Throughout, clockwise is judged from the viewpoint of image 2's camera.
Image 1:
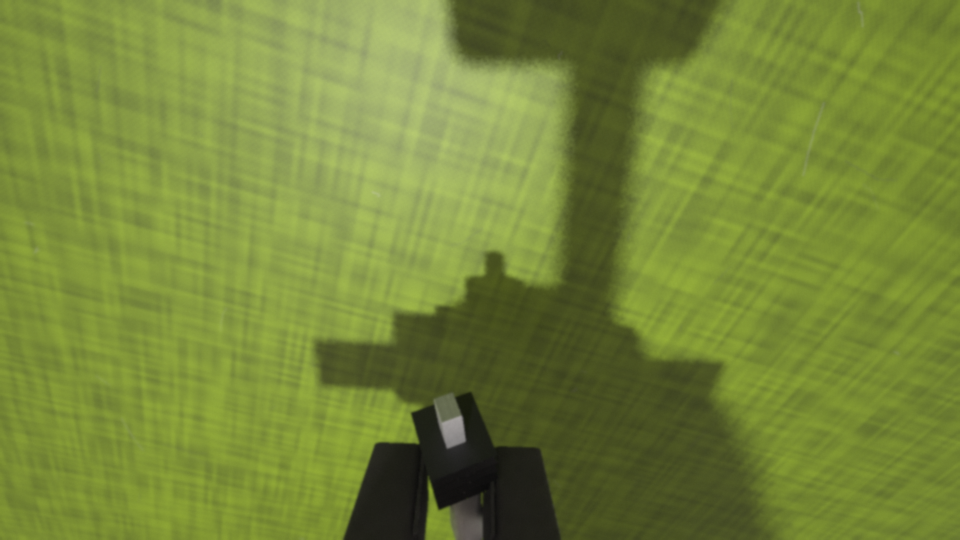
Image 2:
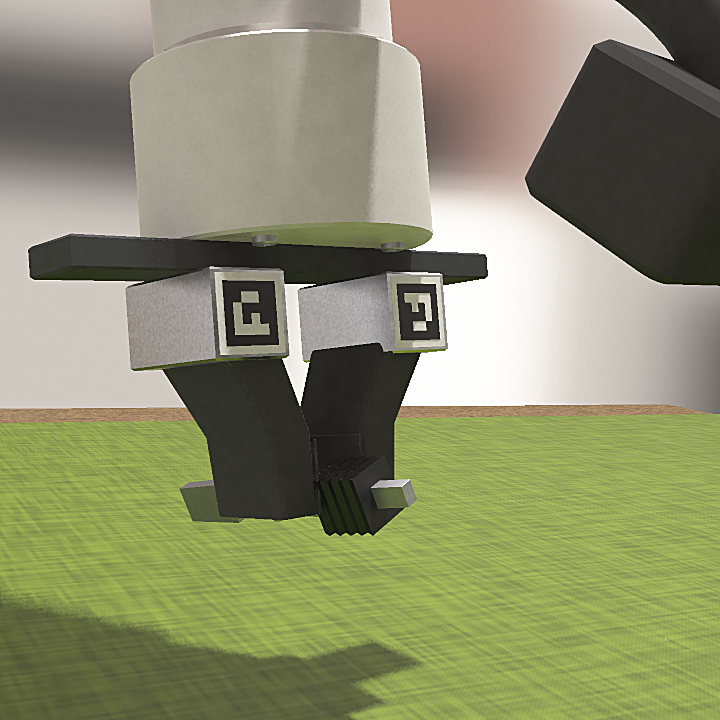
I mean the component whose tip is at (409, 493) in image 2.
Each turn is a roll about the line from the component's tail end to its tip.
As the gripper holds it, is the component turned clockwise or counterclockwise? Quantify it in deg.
counterclockwise, 21.0°
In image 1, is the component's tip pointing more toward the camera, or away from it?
toward
